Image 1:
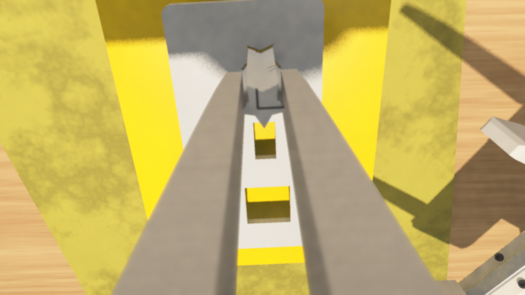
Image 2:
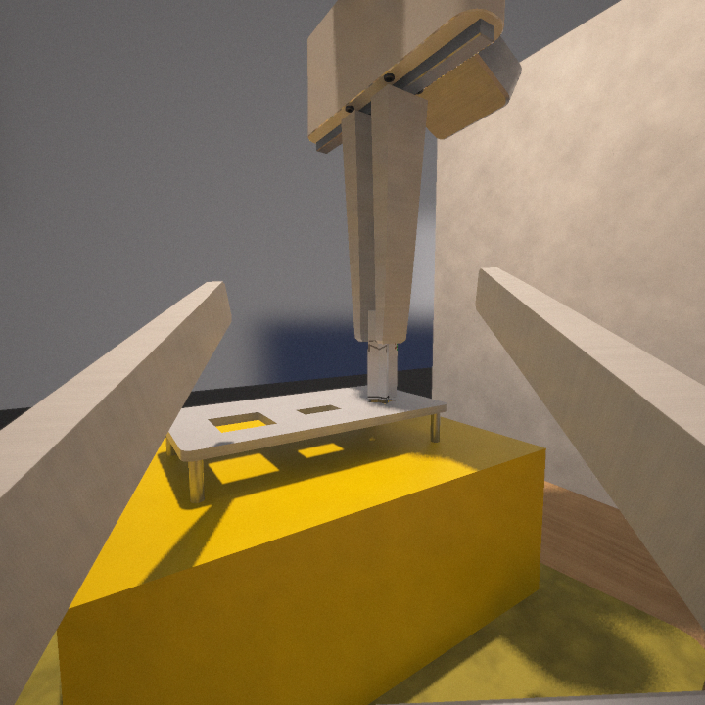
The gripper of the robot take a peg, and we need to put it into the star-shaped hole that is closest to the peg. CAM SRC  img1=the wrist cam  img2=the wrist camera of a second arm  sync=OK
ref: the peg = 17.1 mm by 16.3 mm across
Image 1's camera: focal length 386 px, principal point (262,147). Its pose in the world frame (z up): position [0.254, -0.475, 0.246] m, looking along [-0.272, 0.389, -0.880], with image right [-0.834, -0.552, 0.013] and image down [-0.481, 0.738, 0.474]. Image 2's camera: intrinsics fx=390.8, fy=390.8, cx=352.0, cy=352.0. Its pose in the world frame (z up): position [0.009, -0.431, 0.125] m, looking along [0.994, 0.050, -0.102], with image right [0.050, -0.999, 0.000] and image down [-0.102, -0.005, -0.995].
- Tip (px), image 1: (261,63)
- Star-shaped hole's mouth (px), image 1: (261,62)
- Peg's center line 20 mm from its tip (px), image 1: (261,78)
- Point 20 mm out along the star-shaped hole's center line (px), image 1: (261,76)
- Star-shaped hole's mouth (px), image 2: (380,400)
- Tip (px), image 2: (380,397)
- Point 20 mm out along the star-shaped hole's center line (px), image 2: (380,364)
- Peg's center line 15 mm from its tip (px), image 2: (380,370)
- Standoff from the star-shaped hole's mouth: 1.6 mm
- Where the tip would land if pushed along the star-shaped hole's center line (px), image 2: (380,400)
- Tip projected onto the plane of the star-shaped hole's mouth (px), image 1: (261,62)
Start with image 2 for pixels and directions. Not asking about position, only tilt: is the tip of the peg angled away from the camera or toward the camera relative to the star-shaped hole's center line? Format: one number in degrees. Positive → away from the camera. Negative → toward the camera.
0
